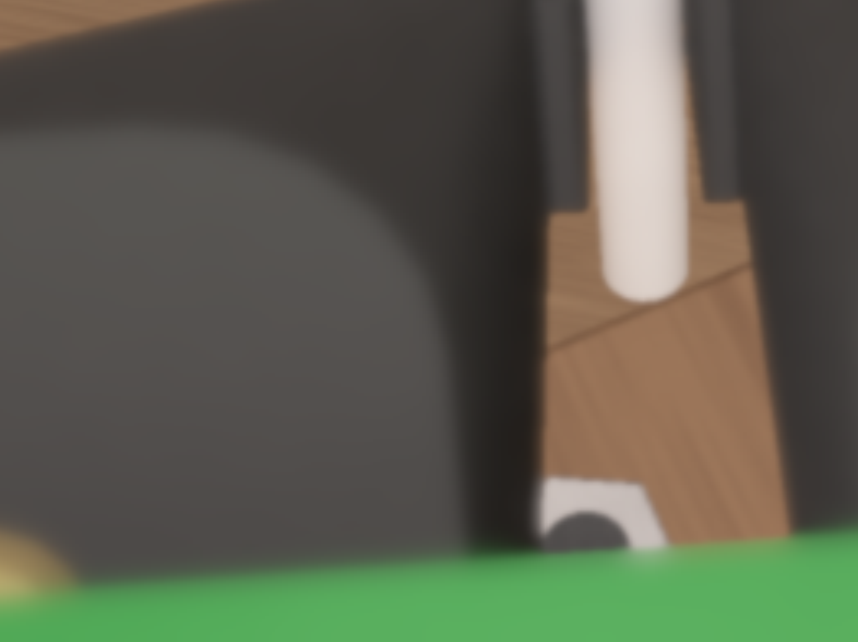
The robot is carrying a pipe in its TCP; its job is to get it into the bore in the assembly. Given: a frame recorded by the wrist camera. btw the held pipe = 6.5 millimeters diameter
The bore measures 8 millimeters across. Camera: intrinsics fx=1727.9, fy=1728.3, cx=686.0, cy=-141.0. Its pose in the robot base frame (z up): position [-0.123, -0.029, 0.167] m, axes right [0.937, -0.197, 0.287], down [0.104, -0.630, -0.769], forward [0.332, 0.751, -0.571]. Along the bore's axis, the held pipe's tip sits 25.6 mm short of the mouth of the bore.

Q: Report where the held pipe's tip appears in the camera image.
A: (645, 265)
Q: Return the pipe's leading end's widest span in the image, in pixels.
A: 86
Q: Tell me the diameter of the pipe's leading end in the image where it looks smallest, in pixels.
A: 68
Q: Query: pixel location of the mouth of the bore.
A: (584, 558)
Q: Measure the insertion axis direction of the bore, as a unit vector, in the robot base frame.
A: [0.32, 0.08, -0.94]
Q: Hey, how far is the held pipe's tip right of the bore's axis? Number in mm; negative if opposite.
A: 7.0
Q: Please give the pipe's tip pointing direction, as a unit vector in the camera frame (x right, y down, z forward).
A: [0.01, 0.79, 0.61]
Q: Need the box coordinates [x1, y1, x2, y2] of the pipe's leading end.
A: [602, 232, 688, 300]
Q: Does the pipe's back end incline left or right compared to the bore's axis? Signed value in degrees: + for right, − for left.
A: 1.1
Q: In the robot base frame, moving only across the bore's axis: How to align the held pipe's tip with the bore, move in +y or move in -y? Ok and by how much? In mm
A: 10.1 mm -y
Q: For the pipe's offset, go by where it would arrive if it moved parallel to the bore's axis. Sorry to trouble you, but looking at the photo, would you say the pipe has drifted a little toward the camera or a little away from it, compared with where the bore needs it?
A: away
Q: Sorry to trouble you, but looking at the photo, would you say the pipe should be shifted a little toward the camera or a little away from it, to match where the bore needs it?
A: toward
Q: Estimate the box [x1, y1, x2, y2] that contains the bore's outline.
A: [535, 510, 632, 607]
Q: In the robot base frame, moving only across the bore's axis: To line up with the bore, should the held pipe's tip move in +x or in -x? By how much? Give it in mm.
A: 7.1 mm -x
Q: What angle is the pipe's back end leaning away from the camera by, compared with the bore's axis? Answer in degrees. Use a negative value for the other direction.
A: 7.6
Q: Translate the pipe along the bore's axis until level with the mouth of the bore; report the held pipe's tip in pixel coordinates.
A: (655, 425)
